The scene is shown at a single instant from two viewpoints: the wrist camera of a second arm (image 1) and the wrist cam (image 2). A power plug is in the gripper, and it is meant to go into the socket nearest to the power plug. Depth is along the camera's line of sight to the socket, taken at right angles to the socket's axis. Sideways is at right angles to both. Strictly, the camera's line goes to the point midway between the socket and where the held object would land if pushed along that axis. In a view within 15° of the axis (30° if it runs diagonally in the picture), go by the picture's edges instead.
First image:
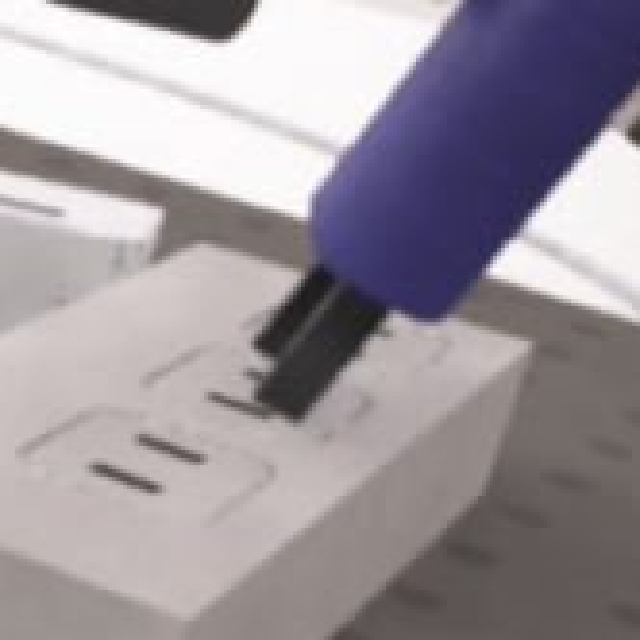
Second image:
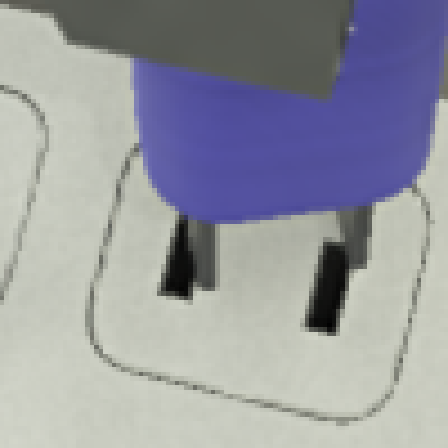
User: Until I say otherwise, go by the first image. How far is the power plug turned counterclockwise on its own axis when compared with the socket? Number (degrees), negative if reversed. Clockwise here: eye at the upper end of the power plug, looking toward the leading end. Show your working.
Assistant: Across its leading end, its midline runs from (249, 371) to (296, 396)
Matched to the socket, that would run from (251, 366) to (294, 401)
So it's rolled about 25° counterclockwise
=> +25
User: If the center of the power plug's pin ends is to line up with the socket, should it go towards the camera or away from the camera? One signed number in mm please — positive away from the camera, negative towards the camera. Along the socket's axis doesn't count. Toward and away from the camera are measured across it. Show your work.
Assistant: Leading end at (272, 383), socket at (258, 393)
Gap along the axis ≈ 2.2 mm
Pushed straight in, it lands at (267, 401)
Its miss has a component of 4.9 px towards the camera
Scale that way ≈ 2.6 px/mm
Offset = 4.9 / 2.6 = 1.9 mm
=> +1.9
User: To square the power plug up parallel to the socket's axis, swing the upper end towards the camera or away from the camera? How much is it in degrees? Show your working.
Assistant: If it were straight, the power plug would be seen about 73° from end-on
It's seen about 67° from end-on
Its upper end leans 73 - 67 = 6° towards the camera, so its leading end points away from the camera
=> 6 degrees away
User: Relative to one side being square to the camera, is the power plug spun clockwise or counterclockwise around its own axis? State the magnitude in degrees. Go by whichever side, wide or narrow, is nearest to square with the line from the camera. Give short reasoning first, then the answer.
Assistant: Across its leading end, its midline runs from (249, 371) to (296, 396)
Square to the camera, that would run from (250, 367) to (295, 400)
So it's rolled about 18° counterclockwise
=> 18 degrees counterclockwise
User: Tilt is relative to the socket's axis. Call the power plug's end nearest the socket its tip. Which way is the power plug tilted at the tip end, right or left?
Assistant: Left
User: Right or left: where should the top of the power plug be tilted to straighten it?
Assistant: left
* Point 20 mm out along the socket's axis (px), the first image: (305, 233)
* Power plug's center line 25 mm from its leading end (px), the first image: (407, 217)
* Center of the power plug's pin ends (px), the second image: (276, 250)
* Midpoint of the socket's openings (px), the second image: (257, 270)
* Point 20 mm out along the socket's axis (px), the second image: (231, 224)
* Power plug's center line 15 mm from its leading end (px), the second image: (280, 151)
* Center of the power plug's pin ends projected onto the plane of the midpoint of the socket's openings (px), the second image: (279, 255)
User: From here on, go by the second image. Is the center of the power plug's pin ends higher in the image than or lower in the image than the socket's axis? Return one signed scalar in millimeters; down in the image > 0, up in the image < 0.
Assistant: -1.3
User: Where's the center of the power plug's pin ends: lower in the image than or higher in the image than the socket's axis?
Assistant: Higher
